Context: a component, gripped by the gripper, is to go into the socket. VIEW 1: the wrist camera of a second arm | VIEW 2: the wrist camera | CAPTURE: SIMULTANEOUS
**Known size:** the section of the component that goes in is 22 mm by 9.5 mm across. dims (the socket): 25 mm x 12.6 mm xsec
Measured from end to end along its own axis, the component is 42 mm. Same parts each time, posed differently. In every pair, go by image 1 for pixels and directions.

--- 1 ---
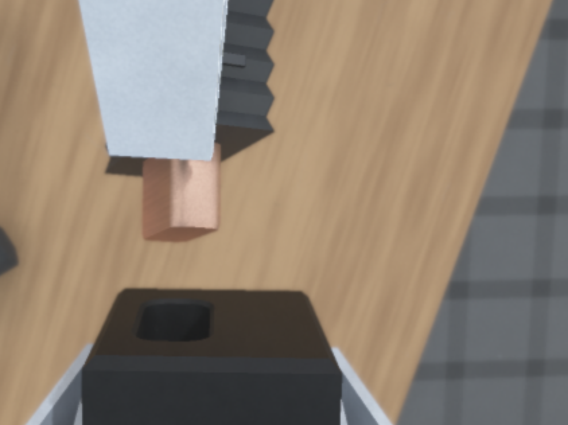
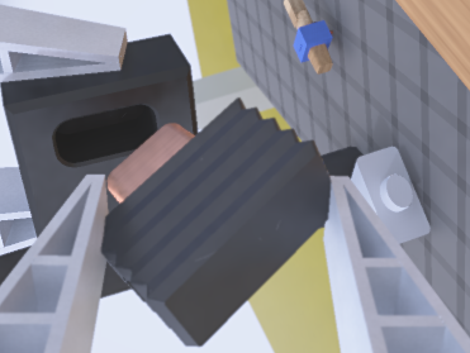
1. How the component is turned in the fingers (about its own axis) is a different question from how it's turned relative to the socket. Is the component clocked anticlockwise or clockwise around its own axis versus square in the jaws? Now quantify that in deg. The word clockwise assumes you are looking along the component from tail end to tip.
28° anticlockwise

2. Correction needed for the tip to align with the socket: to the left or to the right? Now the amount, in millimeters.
1 mm left

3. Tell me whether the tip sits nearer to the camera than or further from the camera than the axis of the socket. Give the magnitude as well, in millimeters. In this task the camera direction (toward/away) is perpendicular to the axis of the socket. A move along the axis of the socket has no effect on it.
6 mm further

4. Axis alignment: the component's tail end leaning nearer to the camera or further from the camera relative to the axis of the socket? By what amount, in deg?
19° further

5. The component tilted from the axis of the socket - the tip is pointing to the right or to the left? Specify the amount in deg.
0°

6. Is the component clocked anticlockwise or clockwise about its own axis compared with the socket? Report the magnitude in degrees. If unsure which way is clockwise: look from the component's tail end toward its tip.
21° anticlockwise

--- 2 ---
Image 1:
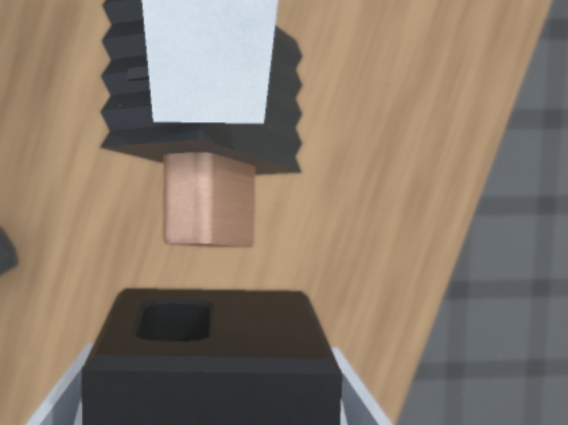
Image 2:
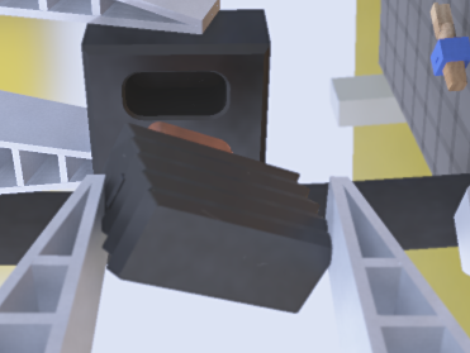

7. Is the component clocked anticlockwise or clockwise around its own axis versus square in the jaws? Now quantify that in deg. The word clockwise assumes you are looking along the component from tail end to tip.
27° clockwise

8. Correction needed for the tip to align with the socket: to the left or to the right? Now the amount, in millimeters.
6 mm left

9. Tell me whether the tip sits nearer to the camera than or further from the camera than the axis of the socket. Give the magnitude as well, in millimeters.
2 mm further

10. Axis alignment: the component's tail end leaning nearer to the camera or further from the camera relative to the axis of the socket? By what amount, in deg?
13° further

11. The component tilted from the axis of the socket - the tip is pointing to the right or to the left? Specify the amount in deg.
0°

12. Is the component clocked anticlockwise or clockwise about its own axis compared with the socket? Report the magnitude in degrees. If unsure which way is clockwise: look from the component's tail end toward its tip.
27° clockwise

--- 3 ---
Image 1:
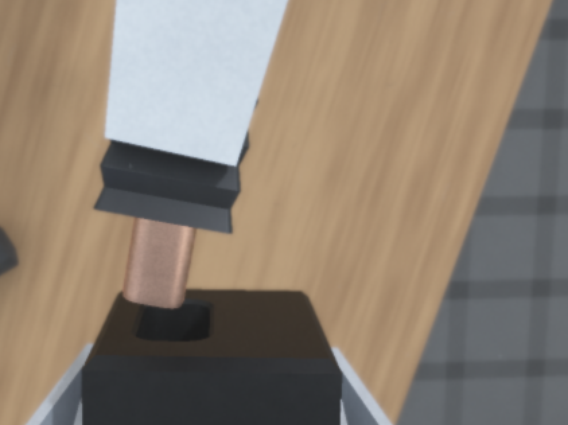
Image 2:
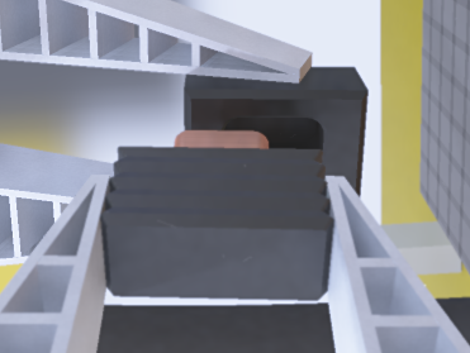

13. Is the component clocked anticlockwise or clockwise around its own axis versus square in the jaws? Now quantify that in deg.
0°

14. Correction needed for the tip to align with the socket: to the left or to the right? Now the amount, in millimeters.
3 mm right

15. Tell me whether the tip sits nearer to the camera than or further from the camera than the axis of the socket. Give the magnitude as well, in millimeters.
13 mm nearer

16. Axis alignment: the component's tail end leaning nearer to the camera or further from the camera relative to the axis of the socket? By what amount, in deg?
2° nearer

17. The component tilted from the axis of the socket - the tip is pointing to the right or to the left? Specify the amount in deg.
9° left

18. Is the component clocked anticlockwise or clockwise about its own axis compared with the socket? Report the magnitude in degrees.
0°

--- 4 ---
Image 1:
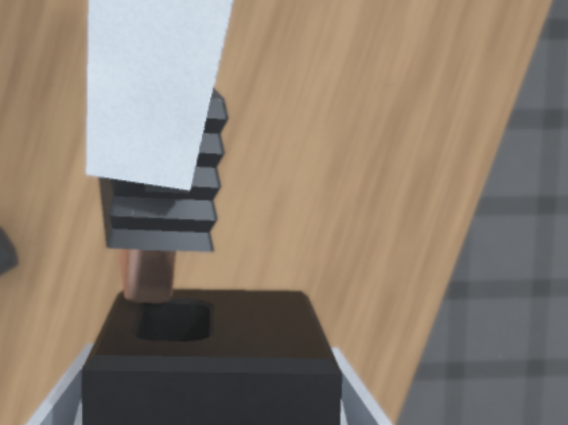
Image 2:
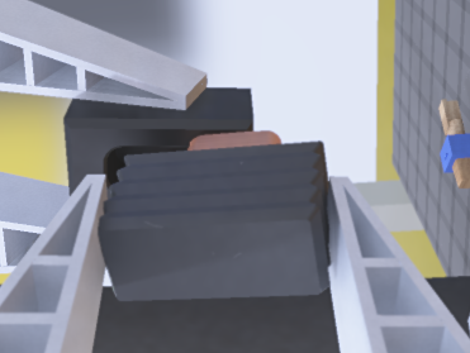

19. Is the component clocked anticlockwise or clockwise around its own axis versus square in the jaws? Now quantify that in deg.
11° anticlockwise

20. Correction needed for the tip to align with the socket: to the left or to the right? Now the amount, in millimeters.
6 mm right

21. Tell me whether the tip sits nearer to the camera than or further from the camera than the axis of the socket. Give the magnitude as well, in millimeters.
19 mm further

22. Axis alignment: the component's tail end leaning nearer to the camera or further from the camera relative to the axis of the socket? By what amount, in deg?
9° nearer

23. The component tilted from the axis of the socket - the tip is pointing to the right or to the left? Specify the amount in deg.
4° left

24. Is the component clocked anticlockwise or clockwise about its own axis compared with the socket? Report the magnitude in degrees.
10° anticlockwise
